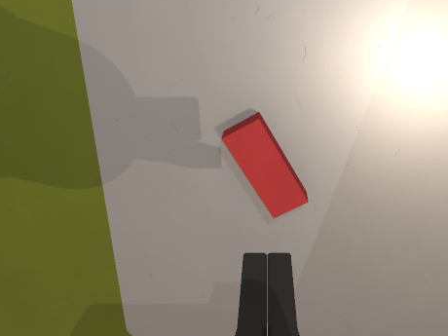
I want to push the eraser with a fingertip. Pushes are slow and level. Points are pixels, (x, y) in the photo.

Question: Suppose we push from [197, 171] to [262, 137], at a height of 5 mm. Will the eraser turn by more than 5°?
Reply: Yes.
